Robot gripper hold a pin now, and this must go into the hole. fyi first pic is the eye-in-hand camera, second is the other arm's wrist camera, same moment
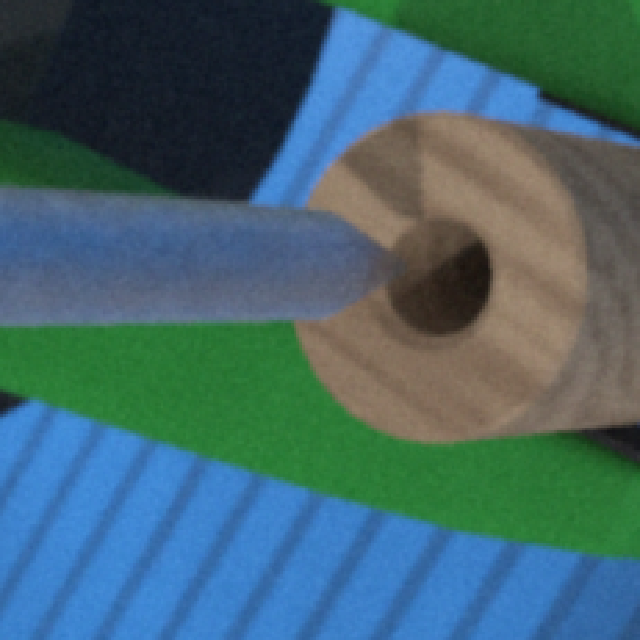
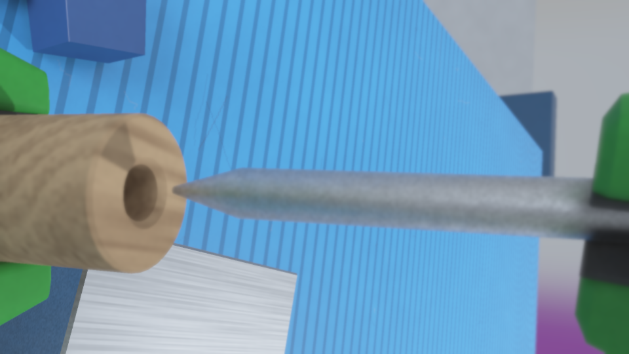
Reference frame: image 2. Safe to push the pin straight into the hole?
Yes. It's lined up and straight, so slide it straight in.
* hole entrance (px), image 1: (431, 276)
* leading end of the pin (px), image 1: (399, 266)
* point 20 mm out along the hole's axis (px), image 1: (182, 266)
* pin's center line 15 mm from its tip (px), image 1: (212, 261)
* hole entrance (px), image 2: (146, 193)
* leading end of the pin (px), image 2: (174, 190)
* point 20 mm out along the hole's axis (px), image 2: (334, 200)
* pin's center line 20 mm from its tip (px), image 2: (370, 199)
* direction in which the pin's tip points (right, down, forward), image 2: [-0.96, -0.03, 0.29]
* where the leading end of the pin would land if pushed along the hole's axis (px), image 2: (146, 189)
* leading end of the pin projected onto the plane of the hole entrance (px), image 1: (433, 268)
